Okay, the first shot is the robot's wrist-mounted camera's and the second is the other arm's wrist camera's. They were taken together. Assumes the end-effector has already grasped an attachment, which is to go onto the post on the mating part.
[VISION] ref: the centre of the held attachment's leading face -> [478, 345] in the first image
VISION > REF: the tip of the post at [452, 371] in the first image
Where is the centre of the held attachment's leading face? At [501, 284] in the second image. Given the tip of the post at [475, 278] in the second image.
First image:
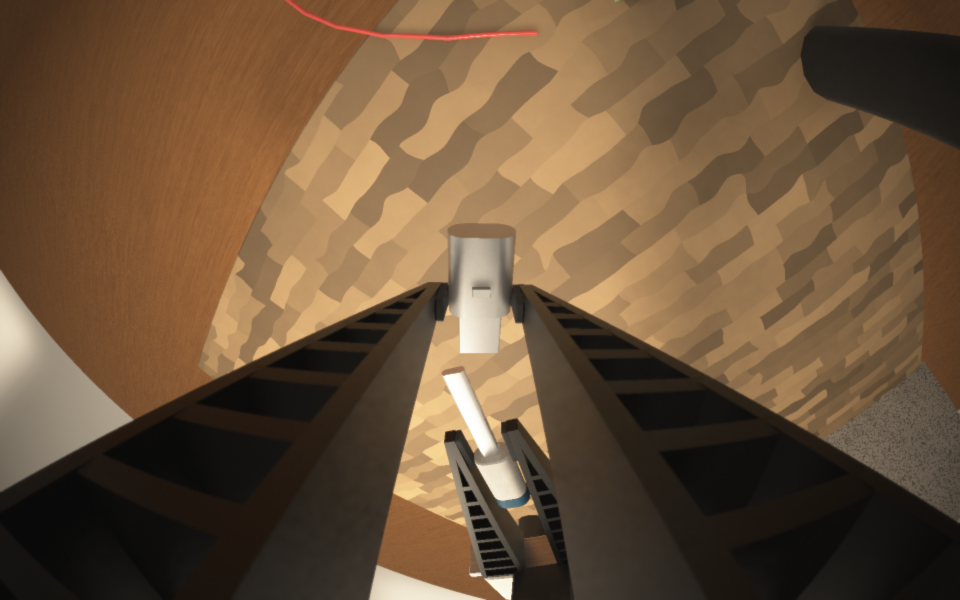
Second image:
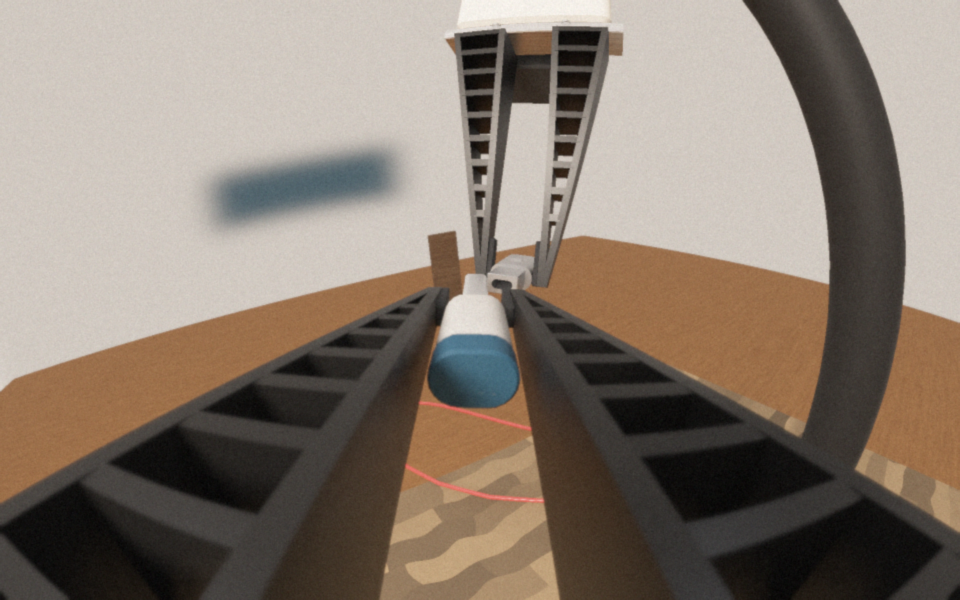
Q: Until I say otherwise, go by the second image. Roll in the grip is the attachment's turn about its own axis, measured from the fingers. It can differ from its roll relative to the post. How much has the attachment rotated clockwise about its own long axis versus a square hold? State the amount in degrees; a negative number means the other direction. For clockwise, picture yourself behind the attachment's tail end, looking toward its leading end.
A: -3

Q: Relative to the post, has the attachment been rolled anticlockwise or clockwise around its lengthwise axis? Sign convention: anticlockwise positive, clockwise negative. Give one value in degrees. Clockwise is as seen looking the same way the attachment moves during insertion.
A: 3

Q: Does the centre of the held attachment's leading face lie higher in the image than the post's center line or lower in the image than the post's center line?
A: Lower

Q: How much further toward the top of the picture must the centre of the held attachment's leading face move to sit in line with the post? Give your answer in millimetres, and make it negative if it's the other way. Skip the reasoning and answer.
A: 3.6

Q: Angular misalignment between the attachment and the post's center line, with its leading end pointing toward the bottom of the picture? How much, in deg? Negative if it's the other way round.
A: 1

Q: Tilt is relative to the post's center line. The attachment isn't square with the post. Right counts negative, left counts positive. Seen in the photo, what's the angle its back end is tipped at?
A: -18°

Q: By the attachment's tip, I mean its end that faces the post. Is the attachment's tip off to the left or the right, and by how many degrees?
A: The left, 18°
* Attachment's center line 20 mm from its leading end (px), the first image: [480, 290]
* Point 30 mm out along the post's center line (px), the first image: [417, 290]
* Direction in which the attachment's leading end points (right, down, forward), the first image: [-0.03, 0.84, 0.53]
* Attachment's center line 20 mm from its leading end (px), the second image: [513, 273]
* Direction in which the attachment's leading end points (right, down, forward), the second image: [-0.30, 0.27, -0.91]
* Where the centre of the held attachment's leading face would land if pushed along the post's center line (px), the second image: [502, 287]
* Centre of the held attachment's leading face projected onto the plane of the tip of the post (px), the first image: [483, 357]

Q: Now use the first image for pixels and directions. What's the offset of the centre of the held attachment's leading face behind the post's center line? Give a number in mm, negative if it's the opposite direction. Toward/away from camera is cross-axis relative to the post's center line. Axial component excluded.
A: 0.3
